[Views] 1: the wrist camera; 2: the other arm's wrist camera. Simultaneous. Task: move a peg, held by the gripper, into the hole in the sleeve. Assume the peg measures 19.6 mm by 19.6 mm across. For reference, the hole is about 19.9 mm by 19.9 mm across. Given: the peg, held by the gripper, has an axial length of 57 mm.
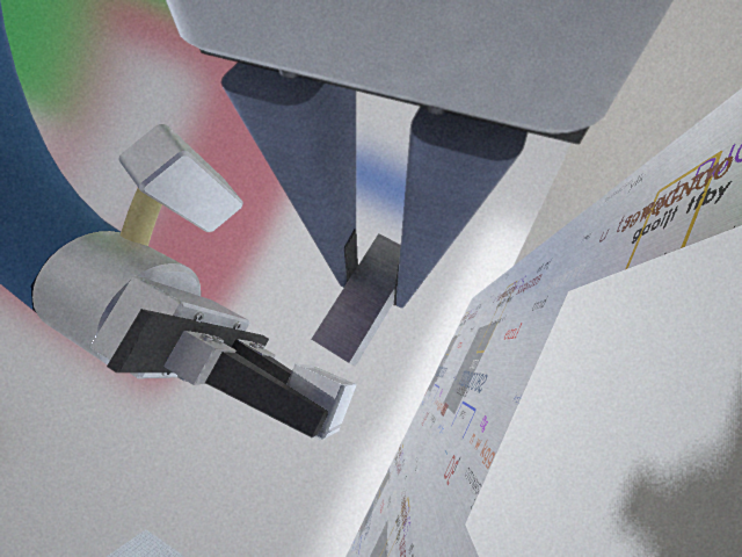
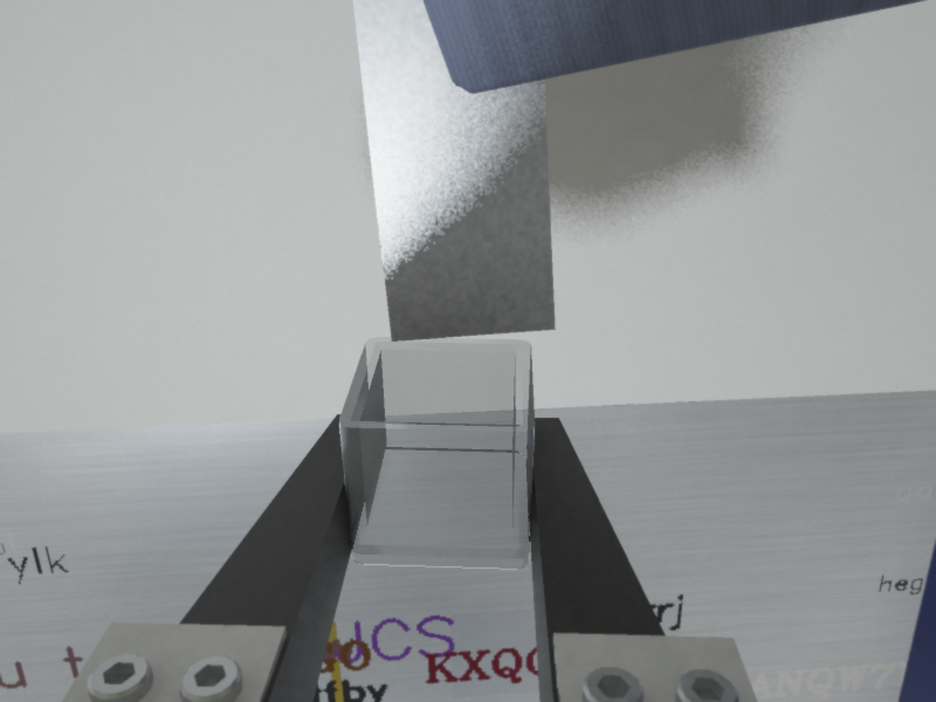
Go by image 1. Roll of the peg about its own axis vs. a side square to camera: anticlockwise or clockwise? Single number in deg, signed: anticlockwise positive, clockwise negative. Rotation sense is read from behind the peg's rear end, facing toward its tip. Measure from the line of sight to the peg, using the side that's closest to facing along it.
-12

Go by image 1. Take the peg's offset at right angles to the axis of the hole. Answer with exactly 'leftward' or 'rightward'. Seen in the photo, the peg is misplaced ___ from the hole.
leftward

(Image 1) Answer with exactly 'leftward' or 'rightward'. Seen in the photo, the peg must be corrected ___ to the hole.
rightward

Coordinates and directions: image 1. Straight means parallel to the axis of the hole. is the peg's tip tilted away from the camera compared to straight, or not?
no

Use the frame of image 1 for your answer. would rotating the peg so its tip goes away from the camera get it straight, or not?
yes

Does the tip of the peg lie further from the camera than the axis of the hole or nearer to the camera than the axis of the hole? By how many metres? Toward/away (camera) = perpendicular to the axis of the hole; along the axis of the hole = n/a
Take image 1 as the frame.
0.0040 m nearer

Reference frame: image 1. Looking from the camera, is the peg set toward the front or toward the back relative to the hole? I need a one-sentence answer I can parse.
It is set toward the front.

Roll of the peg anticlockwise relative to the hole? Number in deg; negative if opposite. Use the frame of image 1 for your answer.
3
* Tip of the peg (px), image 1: x=334, y=353
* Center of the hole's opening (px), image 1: x=327, y=374
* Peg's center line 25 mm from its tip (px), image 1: x=363, y=306
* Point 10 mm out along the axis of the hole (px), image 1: x=335, y=353
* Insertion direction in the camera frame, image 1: [-0.37, 0.92, -0.17]
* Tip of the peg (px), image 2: x=472, y=312
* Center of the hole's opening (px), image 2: x=442, y=379
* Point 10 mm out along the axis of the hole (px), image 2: x=441, y=313
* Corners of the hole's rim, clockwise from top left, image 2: x=380, y=344, x=515, y=346, x=516, y=421, x=358, y=417
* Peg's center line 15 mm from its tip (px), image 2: x=463, y=197
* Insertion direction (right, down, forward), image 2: [0.00, 0.88, 0.47]
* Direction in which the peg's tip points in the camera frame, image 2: [0.08, 0.94, 0.32]
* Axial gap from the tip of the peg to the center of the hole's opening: 0.0100 m
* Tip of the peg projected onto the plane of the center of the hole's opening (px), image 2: x=472, y=378
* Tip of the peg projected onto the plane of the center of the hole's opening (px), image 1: x=325, y=374

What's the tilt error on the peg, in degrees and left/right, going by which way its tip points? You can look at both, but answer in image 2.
4° right

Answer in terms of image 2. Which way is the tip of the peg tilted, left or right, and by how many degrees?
Right, 4 degrees
